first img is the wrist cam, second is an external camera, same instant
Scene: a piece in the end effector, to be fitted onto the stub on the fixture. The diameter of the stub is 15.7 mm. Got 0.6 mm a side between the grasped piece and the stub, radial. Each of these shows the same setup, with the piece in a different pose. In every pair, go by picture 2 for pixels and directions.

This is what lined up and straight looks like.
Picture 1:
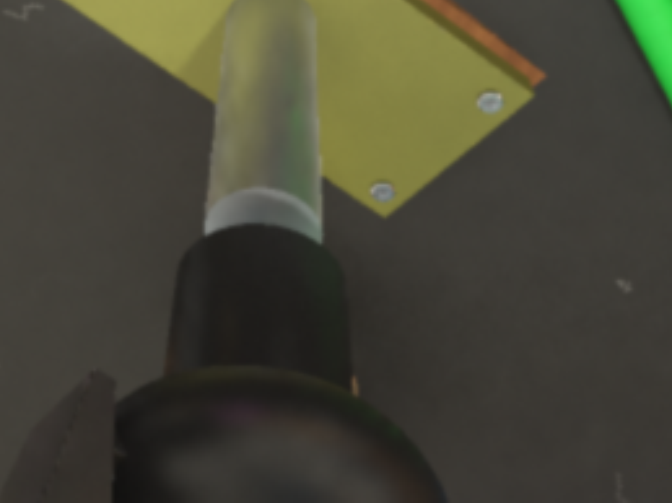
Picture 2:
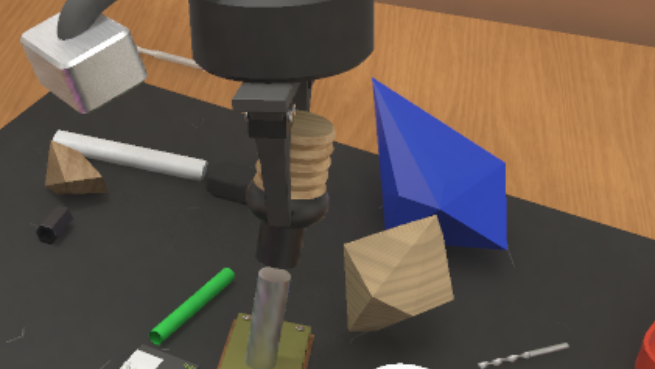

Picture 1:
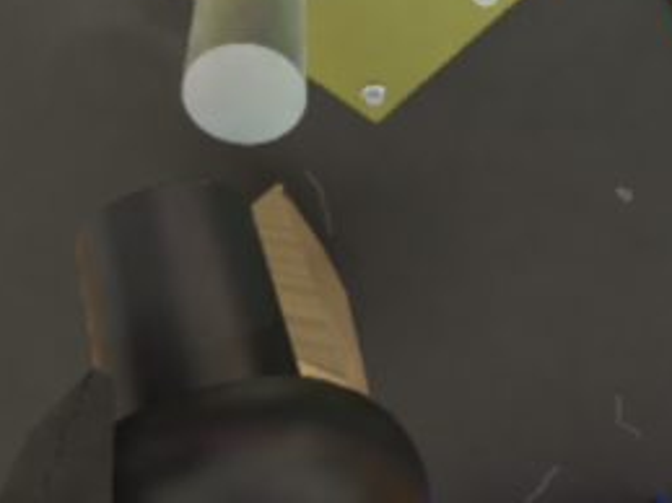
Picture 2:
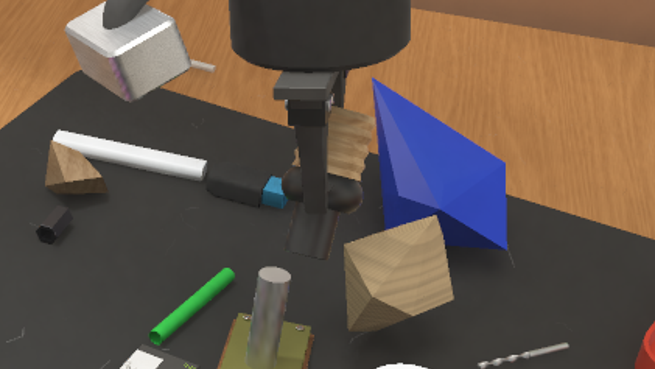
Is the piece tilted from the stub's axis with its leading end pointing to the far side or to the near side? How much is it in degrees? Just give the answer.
25.2° to the near side
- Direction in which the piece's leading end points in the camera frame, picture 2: [-0.23, 0.97, 0.11]

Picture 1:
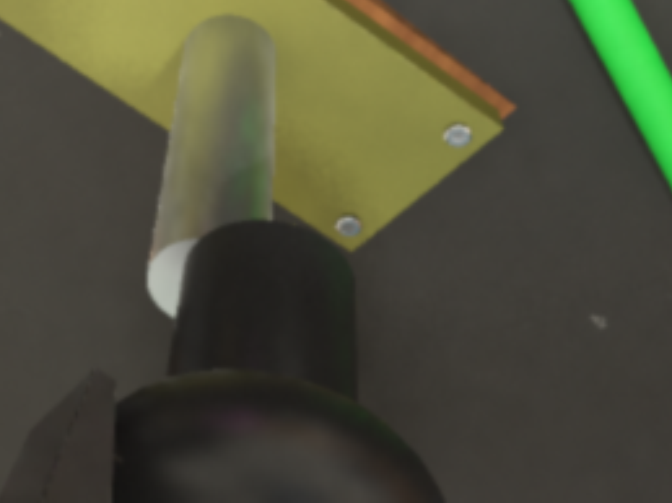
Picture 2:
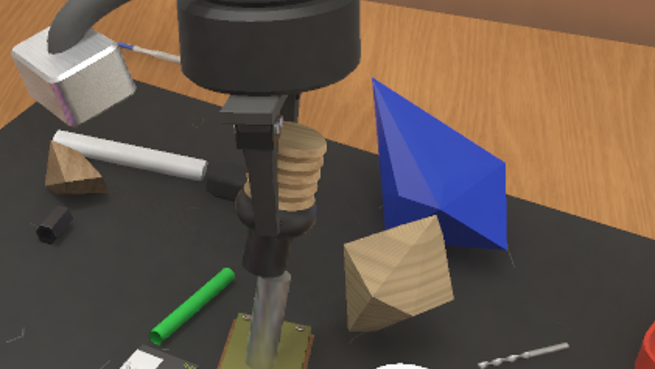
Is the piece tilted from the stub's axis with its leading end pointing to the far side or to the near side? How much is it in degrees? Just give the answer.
0.2° to the far side
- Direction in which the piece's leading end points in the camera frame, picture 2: [-0.16, 0.84, 0.52]

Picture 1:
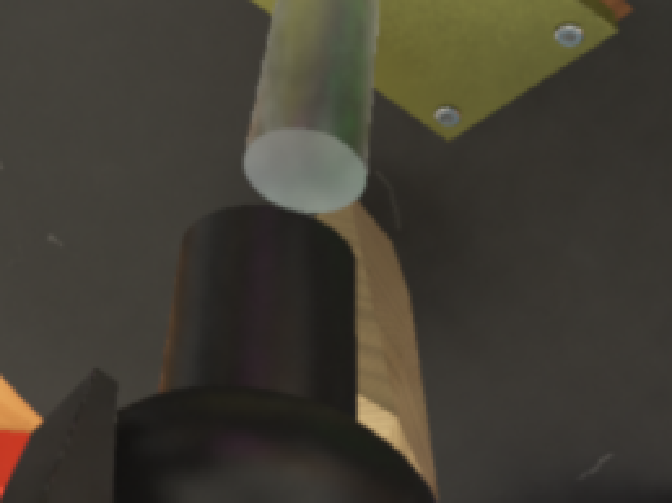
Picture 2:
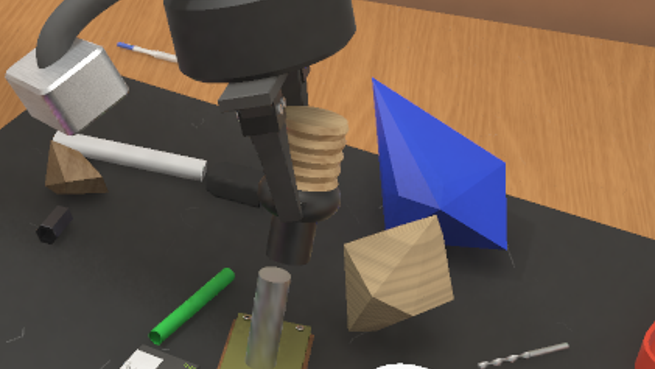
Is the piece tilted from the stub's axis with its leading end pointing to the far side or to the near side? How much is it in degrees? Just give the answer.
5.6° to the near side
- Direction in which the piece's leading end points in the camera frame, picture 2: [-0.14, 0.89, 0.43]

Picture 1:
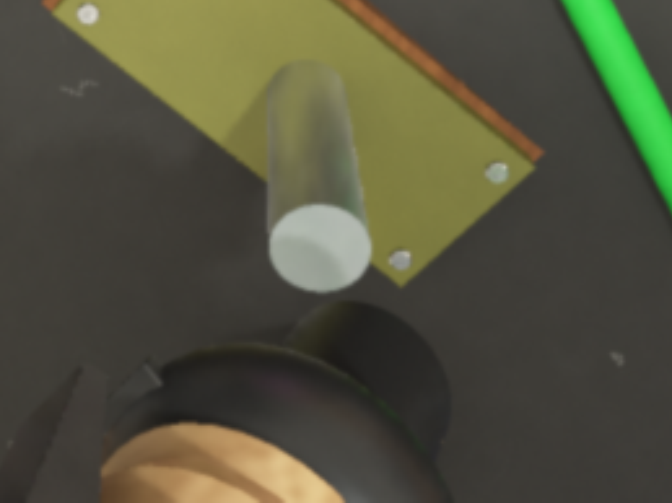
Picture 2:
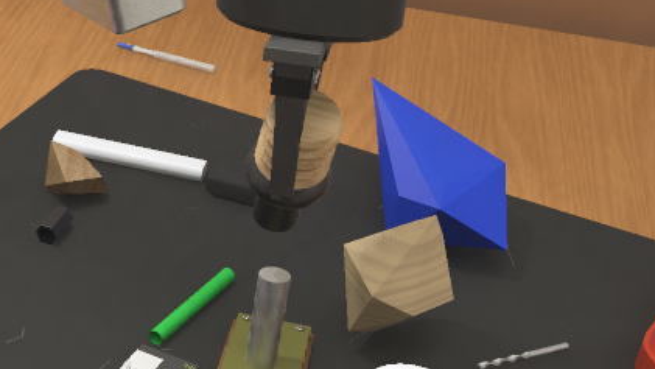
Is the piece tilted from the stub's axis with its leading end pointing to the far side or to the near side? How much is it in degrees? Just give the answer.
24.4° to the far side
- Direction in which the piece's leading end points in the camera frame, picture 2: [-0.14, 0.55, 0.83]
